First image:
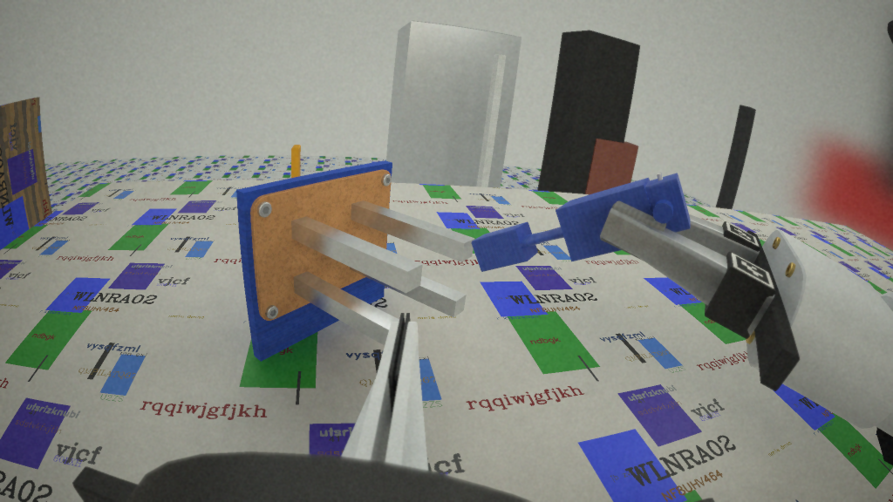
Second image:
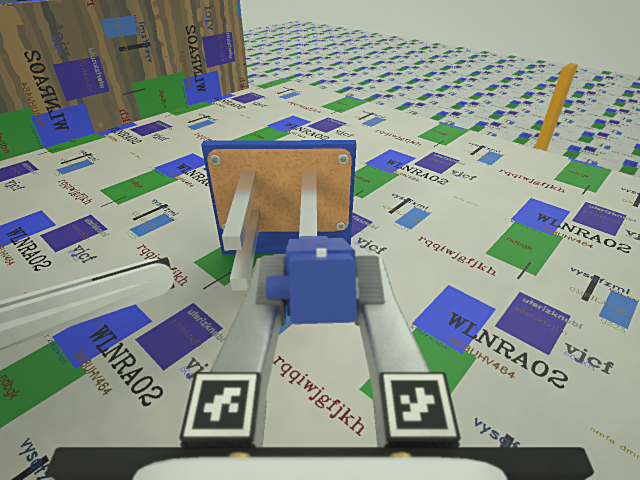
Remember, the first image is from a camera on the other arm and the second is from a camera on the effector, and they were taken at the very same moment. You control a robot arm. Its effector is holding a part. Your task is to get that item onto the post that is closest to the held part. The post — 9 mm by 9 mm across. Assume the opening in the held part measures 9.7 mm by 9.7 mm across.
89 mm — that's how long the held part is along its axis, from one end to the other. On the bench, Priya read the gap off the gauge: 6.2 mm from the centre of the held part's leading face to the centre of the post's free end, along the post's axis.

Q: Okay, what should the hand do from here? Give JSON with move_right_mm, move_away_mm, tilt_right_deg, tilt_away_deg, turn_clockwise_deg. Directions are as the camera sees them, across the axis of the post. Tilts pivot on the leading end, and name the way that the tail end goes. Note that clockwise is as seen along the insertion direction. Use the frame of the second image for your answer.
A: {"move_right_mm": -2.7, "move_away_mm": 0.1, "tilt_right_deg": -1, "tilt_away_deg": 31, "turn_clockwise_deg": 0}

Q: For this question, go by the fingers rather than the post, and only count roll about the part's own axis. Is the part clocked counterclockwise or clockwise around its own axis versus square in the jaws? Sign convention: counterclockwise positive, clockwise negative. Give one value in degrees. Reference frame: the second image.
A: 1
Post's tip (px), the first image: (468, 250)
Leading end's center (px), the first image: (483, 252)
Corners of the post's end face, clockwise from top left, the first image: (464, 243), (474, 238), (472, 256), (461, 262)
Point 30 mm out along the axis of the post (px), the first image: (529, 272)
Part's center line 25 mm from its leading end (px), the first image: (533, 239)
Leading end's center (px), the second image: (313, 250)
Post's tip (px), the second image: (308, 242)
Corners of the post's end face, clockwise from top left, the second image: (299, 235), (316, 235), (317, 249), (299, 249)
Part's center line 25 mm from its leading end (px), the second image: (315, 257)
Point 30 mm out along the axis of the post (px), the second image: (307, 283)
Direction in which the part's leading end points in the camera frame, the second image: [-0.05, -0.11, 0.99]
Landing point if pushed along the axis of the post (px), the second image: (313, 242)
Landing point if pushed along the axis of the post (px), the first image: (471, 248)

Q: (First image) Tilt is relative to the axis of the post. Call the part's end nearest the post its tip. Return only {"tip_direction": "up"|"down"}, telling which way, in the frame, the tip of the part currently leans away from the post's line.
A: {"tip_direction": "down"}
